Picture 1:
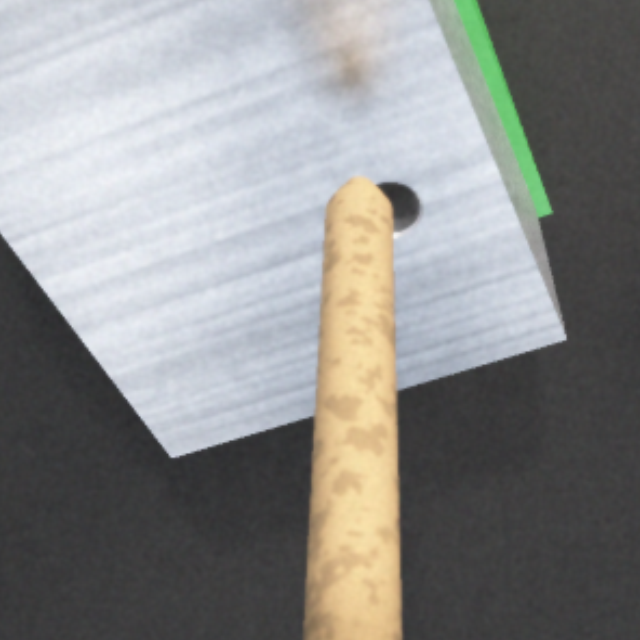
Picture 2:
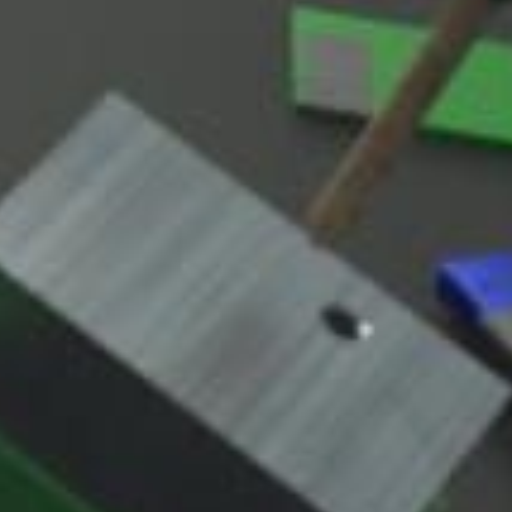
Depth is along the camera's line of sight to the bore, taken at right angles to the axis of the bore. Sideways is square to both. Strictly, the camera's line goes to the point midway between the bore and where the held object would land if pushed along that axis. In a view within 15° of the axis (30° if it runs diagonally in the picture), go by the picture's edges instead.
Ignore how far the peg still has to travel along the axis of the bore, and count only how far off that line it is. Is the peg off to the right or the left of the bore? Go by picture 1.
It's off to the left.

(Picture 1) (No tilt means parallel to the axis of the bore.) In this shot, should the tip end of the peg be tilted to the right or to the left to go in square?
It should be tilted to the left.

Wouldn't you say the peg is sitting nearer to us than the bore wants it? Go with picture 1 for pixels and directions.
Yes

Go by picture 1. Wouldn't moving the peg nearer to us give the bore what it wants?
No
